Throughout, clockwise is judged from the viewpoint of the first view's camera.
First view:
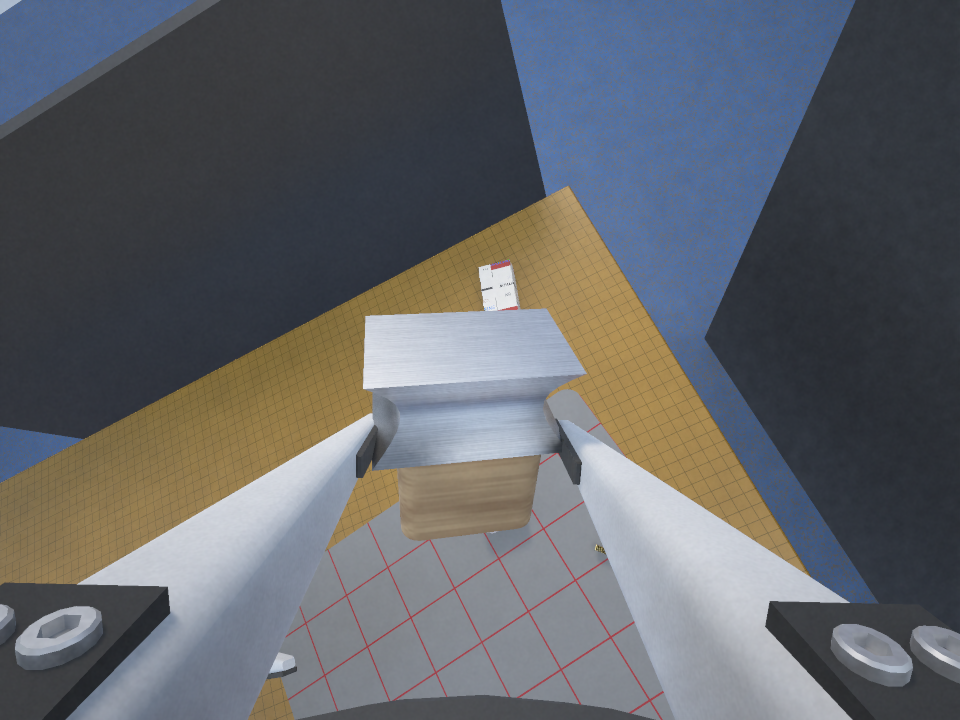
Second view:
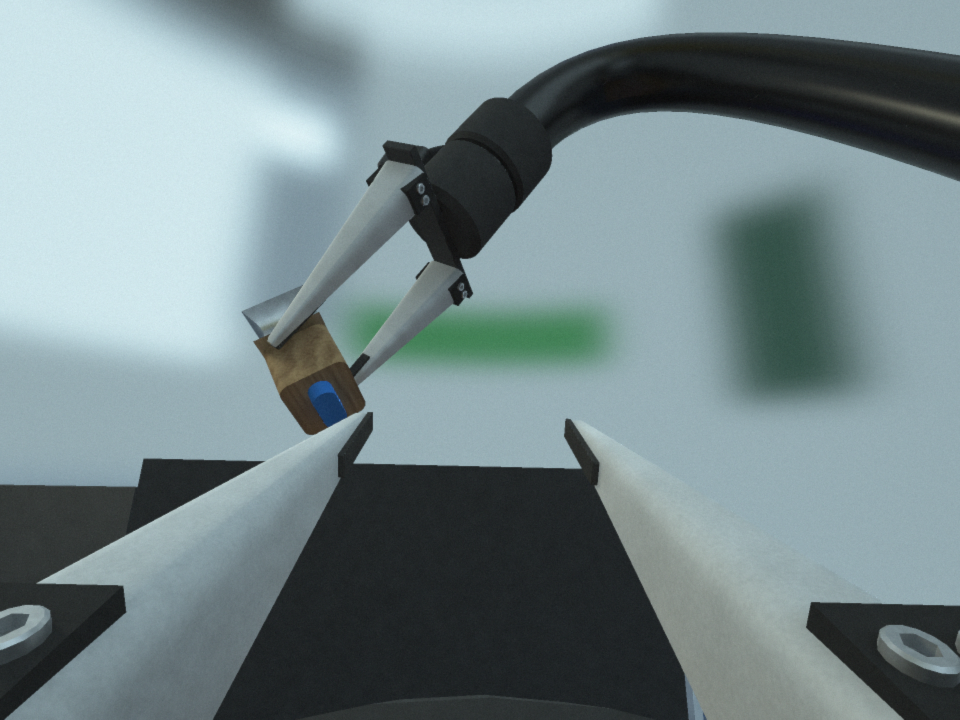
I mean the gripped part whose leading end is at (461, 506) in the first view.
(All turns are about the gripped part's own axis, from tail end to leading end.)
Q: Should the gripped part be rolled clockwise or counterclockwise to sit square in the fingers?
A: Clockwise
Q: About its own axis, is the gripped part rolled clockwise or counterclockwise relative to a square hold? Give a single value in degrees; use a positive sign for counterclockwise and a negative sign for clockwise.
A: +10
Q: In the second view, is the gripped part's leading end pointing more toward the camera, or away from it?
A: Toward
